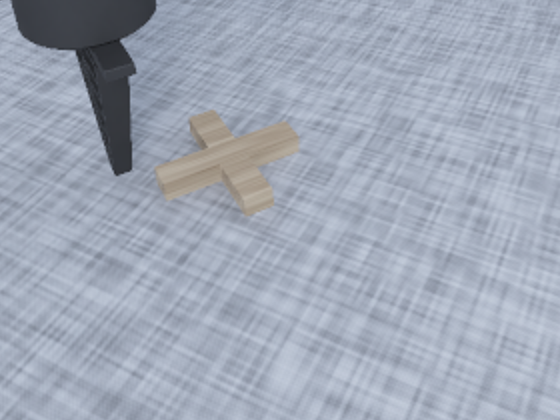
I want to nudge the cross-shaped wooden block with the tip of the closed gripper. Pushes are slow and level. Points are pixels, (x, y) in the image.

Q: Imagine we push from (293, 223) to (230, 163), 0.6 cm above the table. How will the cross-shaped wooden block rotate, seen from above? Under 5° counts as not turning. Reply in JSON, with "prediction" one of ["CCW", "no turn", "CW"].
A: {"prediction": "no turn"}
